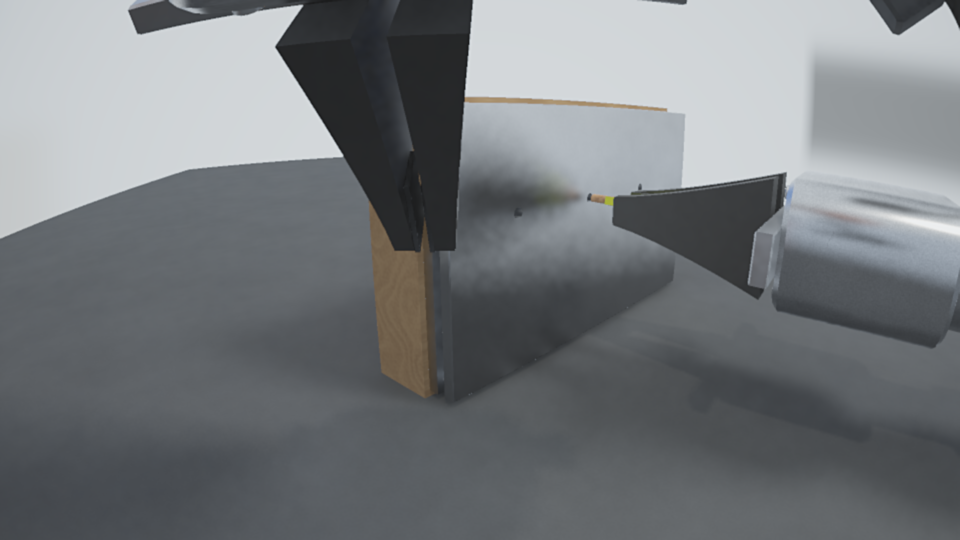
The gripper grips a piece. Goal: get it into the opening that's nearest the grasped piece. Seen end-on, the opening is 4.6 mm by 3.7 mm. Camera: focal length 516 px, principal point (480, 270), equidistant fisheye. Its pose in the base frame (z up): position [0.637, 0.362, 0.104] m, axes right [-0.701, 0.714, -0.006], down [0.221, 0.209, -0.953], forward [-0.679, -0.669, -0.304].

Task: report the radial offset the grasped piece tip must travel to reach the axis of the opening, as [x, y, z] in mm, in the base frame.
[-2.8, 0.0, -0.4]
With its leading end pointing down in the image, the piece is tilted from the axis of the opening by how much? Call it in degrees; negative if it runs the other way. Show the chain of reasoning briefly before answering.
Leading end at (593, 199)
10 mm back along its center line: (614, 202)
If it were straight, that would be at (613, 202)
The difference has a component of 0.3 px up in the image
At about 2.41 px/mm, that's 0.3 / 2.41 = 0.1 mm
Its tail end leans asin(0.1 / 10) = 1° that way, so its leading end points down in the image
So: +1
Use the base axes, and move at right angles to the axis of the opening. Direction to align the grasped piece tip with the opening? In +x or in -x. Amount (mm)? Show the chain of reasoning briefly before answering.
Move down in the image ≈ -0.1 mm, along [0.19, 0.00, -0.98]
Move away from the camera ≈ 2.8 mm, along [-0.98, 0.00, -0.19]
x: -0.1 × 0.19 + 2.8 × -0.98 = -2.8 mm
So: -x, 2.8 mm
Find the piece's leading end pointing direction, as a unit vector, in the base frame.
[0.06, -1.00, 0.00]
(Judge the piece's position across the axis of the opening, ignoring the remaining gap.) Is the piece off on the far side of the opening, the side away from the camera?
No
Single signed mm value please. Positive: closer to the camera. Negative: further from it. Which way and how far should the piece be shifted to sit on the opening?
-2.8
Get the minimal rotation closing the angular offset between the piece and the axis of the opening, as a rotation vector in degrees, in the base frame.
[0, 0, -4]
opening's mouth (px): (589, 198)
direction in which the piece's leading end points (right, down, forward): [-0.76, -0.19, 0.63]
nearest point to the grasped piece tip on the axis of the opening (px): (596, 199)
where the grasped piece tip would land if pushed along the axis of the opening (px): (586, 198)
